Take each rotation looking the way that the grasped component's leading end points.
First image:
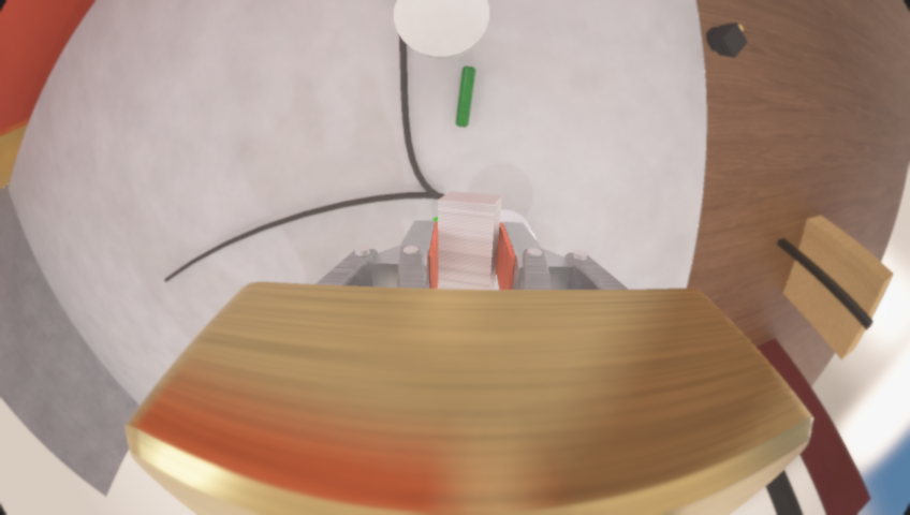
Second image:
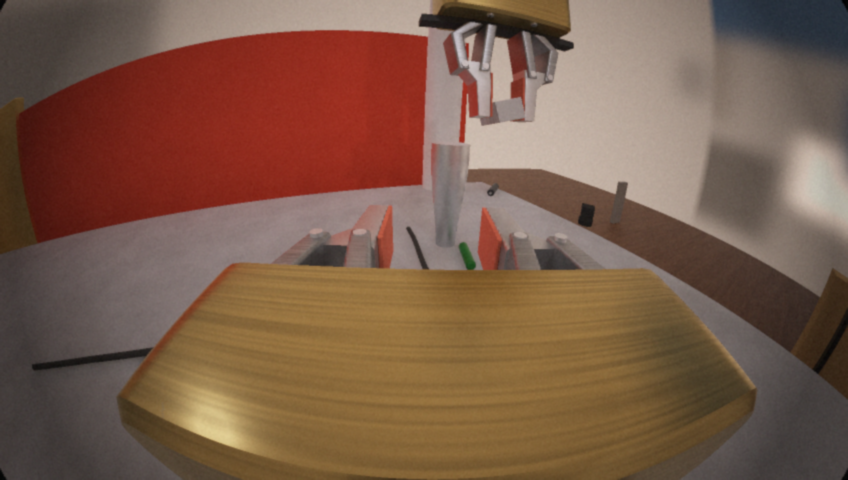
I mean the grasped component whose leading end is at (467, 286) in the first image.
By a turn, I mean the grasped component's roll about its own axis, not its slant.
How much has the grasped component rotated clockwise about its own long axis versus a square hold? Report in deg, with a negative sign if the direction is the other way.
16

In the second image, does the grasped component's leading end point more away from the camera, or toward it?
toward

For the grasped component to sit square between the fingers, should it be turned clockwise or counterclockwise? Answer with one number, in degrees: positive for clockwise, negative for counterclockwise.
-16
